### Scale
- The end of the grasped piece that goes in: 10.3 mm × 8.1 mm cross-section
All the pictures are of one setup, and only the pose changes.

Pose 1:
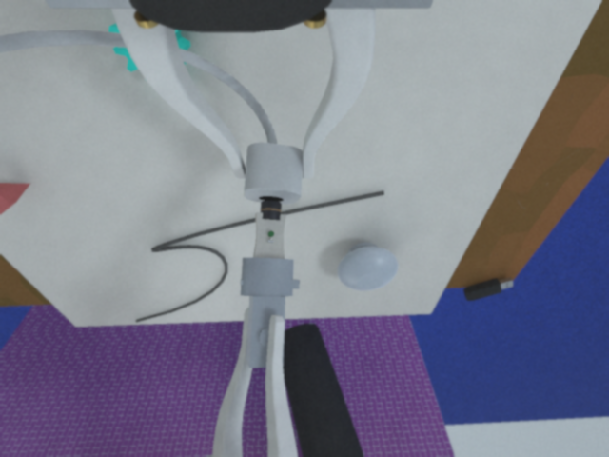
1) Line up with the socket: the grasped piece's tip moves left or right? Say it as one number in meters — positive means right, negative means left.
-0.0001
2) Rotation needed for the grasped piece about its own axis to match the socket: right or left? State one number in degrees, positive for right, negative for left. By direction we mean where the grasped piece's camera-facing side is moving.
-6
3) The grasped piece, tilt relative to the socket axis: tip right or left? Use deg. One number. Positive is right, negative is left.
-1
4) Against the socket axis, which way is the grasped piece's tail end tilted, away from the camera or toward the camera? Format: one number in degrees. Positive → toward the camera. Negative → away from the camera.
1
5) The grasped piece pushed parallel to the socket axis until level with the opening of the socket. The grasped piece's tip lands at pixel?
(271, 199)

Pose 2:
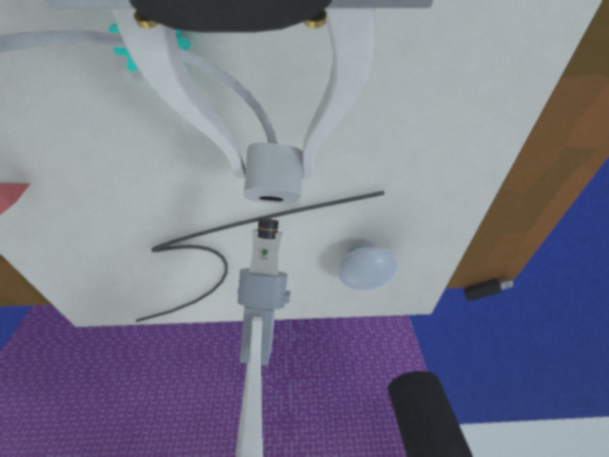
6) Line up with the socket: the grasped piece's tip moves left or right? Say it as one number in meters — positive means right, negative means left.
0.0005
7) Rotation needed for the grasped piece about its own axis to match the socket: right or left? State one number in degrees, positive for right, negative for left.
10
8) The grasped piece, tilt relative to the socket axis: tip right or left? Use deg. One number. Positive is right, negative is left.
2
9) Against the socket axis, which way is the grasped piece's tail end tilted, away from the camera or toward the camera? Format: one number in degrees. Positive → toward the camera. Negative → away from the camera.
-17
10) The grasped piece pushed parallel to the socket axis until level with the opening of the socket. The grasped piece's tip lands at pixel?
(269, 200)

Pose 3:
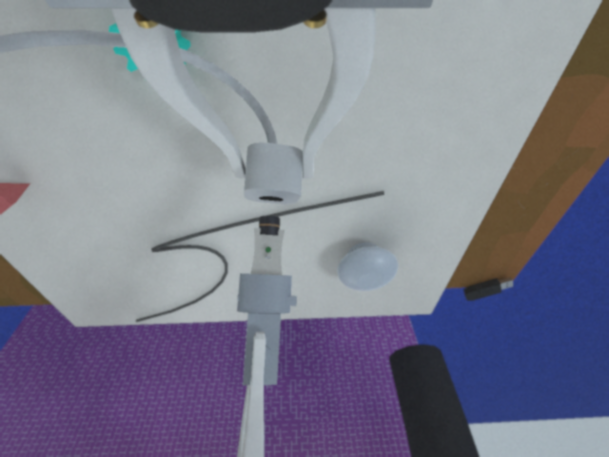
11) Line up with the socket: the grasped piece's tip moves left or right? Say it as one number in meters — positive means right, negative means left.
0.0000
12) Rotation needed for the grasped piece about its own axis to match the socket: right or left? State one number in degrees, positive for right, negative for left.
0
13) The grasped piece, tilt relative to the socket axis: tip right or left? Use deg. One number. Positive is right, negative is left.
0
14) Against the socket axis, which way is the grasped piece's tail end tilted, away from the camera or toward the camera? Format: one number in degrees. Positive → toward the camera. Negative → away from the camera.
0
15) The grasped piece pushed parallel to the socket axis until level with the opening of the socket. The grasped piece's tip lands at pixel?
(271, 199)

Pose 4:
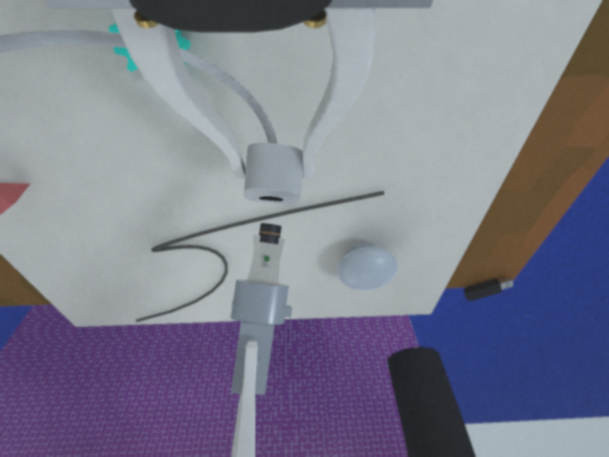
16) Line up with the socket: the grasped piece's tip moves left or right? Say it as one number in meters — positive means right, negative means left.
-0.0008
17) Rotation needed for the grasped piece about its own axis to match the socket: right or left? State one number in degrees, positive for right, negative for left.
0
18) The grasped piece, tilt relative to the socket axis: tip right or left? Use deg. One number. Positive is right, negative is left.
4
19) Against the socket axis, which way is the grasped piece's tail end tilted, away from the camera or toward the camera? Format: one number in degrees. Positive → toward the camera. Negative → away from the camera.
-5
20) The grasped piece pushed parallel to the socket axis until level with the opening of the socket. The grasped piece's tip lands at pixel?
(273, 197)

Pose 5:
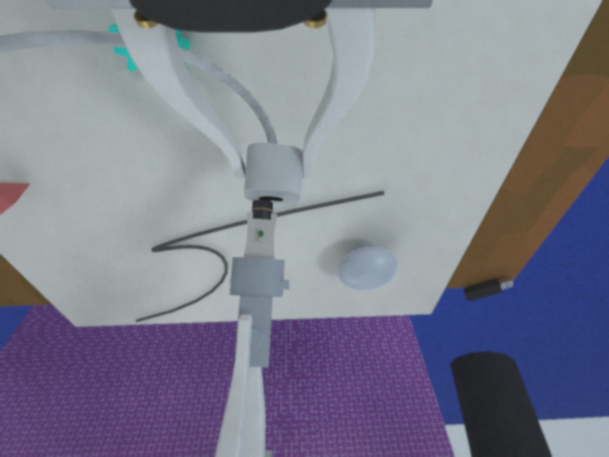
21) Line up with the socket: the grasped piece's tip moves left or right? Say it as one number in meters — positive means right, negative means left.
0.0039
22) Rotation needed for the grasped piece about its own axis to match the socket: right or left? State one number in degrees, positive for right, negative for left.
2
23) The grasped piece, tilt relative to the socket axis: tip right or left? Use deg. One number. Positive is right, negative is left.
0
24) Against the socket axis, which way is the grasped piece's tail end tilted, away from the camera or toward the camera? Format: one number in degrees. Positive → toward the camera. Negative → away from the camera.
0
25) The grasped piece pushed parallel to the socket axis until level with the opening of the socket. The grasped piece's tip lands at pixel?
(263, 198)

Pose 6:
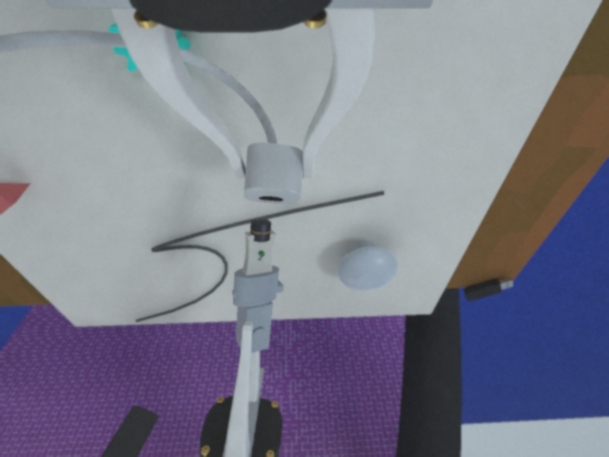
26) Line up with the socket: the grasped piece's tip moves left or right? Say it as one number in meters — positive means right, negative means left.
0.0041
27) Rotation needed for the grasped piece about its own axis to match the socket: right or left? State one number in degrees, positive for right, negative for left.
-23
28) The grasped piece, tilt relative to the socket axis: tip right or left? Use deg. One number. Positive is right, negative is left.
1
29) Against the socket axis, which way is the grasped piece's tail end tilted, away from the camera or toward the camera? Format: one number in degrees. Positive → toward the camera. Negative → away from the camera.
-28
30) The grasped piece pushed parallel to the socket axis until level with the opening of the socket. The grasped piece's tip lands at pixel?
(262, 199)

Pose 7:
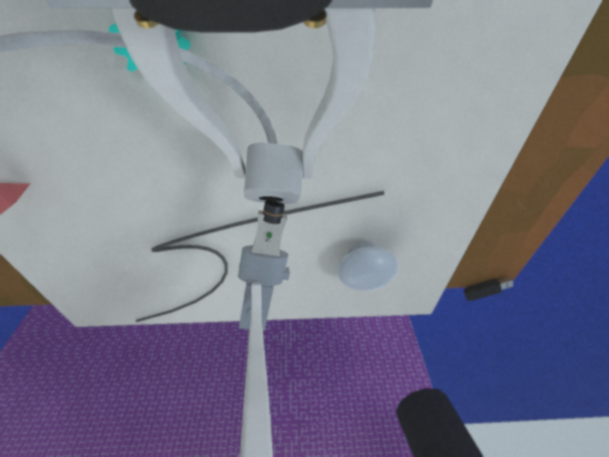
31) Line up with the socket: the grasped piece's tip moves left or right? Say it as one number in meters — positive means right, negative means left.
-0.0020
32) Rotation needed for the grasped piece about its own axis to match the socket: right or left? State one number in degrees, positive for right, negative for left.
0
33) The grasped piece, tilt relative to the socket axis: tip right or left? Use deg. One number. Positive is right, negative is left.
7
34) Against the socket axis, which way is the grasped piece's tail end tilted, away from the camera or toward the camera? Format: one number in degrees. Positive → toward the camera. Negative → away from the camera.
-32
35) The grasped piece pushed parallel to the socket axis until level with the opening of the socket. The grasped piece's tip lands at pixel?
(275, 199)

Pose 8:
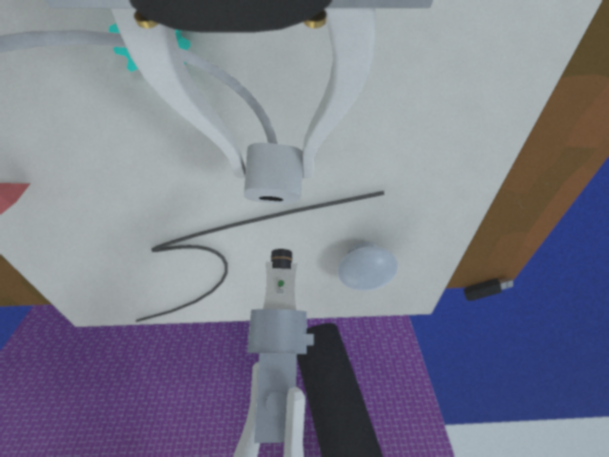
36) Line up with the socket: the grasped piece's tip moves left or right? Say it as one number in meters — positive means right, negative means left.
-0.0068
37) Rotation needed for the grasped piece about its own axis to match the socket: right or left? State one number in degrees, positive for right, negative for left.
2
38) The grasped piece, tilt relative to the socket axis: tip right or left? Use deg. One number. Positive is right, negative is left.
0
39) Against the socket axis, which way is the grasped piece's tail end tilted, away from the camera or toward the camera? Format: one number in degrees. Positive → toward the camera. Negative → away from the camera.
15
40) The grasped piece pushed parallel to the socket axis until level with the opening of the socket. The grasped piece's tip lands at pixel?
(285, 199)
